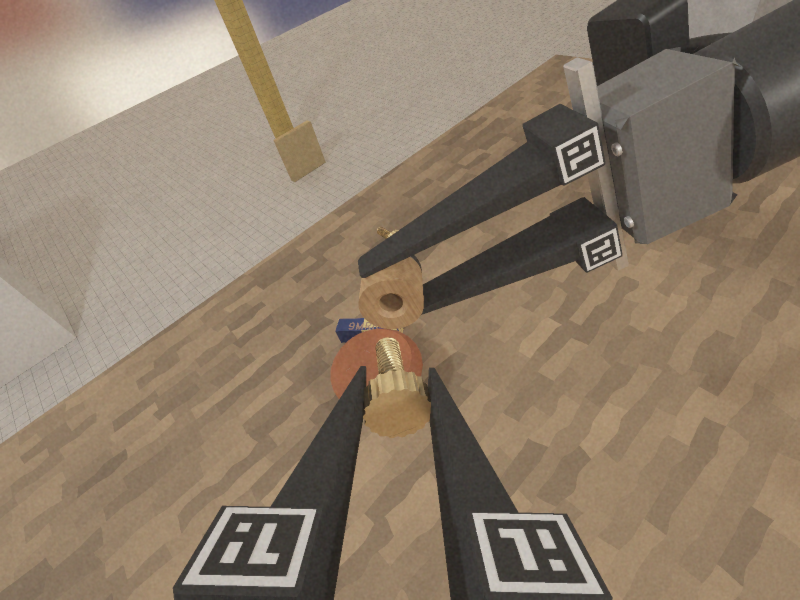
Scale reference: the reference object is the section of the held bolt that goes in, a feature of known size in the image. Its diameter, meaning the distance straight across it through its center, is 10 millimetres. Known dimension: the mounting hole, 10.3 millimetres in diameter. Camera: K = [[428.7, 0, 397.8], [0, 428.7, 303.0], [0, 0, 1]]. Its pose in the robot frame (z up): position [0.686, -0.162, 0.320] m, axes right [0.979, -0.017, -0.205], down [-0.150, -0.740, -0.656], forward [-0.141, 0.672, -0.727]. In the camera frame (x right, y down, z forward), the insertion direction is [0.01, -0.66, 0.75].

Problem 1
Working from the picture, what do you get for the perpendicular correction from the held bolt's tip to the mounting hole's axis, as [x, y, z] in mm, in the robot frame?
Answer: [2.8, 0.7, 6.5]

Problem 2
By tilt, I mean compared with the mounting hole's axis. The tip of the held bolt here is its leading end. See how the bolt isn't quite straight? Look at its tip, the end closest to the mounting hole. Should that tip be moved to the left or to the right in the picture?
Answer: Right

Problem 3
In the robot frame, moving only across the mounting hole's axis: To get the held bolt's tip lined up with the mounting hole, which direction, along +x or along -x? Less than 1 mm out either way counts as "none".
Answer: +x

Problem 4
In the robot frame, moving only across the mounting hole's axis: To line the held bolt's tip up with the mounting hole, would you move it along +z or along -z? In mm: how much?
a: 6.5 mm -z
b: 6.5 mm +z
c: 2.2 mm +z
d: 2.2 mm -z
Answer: b

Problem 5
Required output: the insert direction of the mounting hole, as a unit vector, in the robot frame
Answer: [0.00, 0.99, -0.11]

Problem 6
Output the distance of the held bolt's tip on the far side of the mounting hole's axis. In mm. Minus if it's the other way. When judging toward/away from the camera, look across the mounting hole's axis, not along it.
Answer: +7.0

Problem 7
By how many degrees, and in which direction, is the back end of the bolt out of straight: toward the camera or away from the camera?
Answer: 8°, toward the camera

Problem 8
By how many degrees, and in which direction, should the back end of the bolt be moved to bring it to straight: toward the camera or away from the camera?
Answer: 8°, away from the camera

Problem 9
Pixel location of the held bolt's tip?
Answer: (387, 346)

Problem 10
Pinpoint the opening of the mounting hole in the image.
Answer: (391, 305)

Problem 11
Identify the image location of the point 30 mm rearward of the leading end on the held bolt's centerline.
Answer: (396, 400)

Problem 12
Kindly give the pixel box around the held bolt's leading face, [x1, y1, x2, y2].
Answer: [375, 336, 398, 355]

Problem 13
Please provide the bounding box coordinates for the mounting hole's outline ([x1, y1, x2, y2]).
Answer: [379, 296, 403, 314]

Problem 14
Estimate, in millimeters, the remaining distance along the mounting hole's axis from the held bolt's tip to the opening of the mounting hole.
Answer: 17.0 mm

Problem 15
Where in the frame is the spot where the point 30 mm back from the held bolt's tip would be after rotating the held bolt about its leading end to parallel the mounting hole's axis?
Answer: (384, 408)

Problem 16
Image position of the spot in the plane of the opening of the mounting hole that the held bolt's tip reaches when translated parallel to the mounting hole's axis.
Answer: (388, 317)
